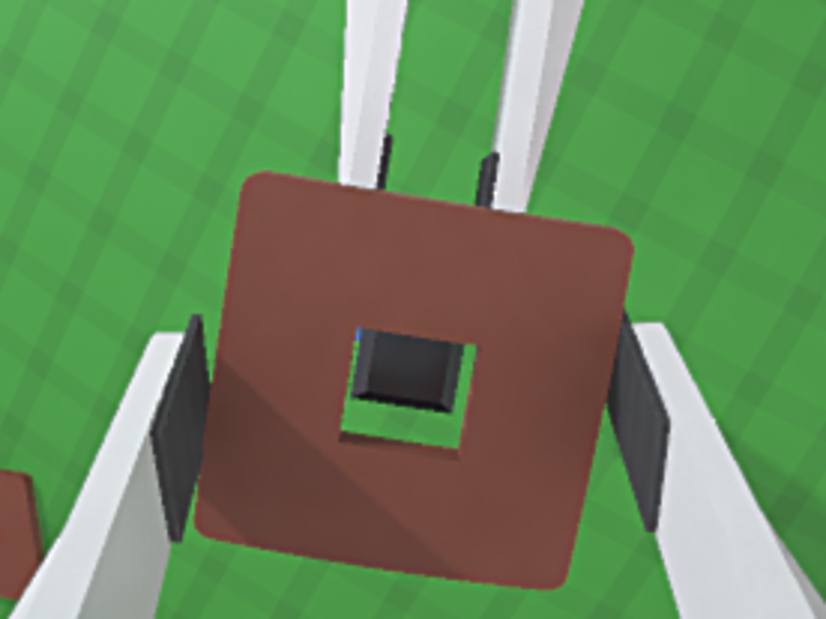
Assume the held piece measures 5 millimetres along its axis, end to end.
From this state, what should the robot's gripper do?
It's lined up and straight, so slide it straight on.
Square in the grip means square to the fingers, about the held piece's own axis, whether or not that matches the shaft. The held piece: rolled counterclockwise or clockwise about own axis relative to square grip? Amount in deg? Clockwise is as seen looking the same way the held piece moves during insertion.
clockwise, 11°
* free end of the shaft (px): (409, 361)
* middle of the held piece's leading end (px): (408, 384)
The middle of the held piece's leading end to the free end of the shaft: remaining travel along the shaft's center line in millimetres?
Can't tell exactly from nearly end-on: about 4 to 20 mm. A look from the side would help.
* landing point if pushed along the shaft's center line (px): (408, 361)
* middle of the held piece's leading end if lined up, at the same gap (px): (410, 384)
